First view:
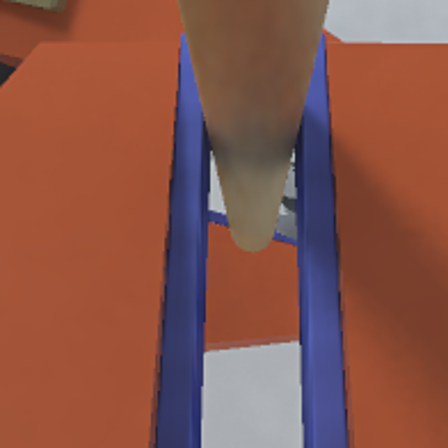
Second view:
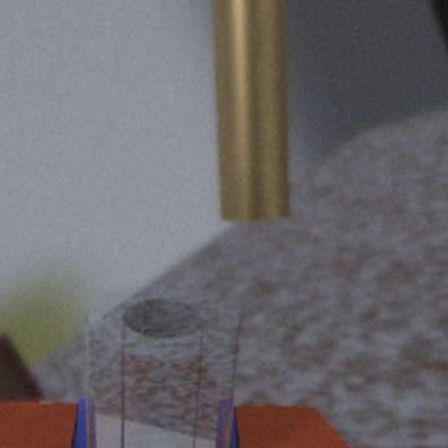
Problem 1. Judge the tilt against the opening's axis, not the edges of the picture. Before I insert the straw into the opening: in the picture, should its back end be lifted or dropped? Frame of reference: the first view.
Dropped

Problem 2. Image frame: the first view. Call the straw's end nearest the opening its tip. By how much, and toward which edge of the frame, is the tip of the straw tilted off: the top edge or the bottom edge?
5° toward the bottom edge

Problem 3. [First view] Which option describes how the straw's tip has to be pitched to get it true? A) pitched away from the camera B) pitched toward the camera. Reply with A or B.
B

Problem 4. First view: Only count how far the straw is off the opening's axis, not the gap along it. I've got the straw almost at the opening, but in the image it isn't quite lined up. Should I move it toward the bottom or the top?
top

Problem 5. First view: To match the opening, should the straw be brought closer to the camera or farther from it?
Closer

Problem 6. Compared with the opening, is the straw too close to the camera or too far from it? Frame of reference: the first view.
Too far
